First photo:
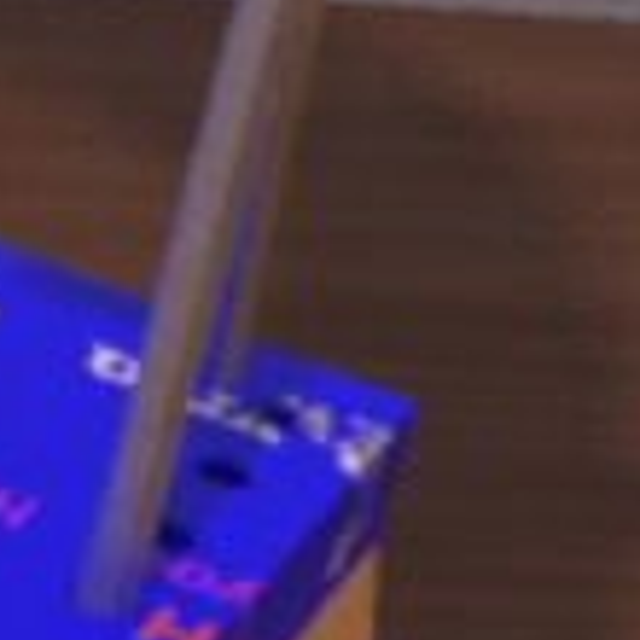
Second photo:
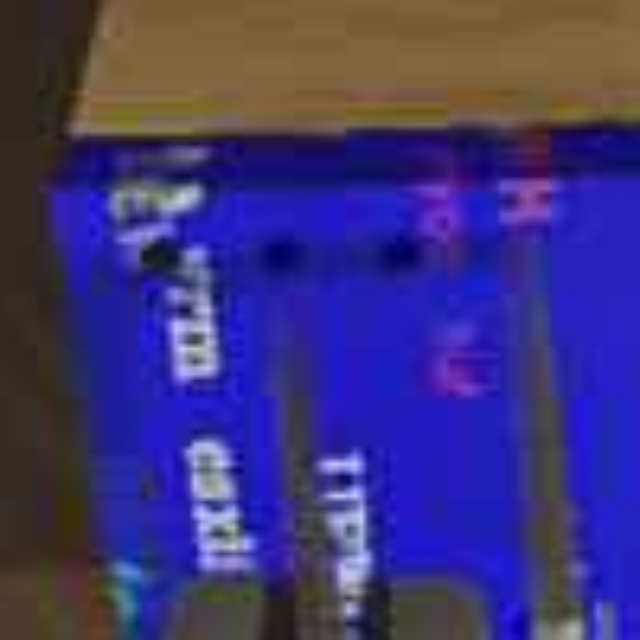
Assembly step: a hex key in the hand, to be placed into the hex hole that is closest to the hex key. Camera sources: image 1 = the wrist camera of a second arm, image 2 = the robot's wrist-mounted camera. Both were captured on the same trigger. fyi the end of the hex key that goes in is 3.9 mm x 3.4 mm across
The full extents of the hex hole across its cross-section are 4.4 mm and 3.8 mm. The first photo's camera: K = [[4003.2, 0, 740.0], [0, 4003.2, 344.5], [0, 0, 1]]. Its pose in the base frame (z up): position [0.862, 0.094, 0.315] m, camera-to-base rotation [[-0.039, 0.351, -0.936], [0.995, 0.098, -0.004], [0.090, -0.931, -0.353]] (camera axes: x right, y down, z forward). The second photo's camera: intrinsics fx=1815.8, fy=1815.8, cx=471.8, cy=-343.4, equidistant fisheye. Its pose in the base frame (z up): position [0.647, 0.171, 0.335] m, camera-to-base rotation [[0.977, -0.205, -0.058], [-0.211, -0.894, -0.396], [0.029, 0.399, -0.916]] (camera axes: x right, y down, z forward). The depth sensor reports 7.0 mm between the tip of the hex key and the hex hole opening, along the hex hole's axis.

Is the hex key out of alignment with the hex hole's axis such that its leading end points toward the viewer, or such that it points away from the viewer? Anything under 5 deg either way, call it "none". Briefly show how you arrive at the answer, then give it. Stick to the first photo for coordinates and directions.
Leading end at (211,374)
10 mm back along its center line: (239,250)
If it were straight, that would be at (247,244)
The difference has a component of 6.8 px toward the viewer
At about 5.88 px/mm, that's 6.8 / 5.88 = 1.2 mm
Its tail end leans asin(1.2 / 10) = 7° that way, so its leading end points away from the viewer
Answer: Away
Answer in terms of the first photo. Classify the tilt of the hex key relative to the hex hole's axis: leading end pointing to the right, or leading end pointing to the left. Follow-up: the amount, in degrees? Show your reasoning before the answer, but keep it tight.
Leading end at (211,374)
10 mm back along its center line: (239,250)
If it were straight, that would be at (247,244)
The difference has a component of 6.5 px to the left
At about 15.02 px/mm, that's 6.5 / 15.02 = 0.4 mm
Its tail end leans asin(0.4 / 10) = 2° that way, so its leading end points to the right
Answer: Right, 2 deg
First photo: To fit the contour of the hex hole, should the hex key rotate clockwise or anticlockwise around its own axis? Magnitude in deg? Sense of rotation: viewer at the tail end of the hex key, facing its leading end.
Hard to tell from this view: probably between 30 deg clockwise and 8 deg anticlockwise. A closer look or another angle would help.
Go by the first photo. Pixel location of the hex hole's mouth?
(225,472)
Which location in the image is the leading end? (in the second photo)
(286,318)
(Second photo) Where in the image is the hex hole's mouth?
(280,257)
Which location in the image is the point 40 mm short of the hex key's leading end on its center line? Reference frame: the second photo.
(317,602)
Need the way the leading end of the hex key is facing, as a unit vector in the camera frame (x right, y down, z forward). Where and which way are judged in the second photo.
[-0.15, -0.20, 0.97]
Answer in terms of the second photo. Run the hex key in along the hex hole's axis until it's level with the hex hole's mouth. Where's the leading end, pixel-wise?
(291,280)
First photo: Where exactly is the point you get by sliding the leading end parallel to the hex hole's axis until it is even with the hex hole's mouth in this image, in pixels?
(186,463)
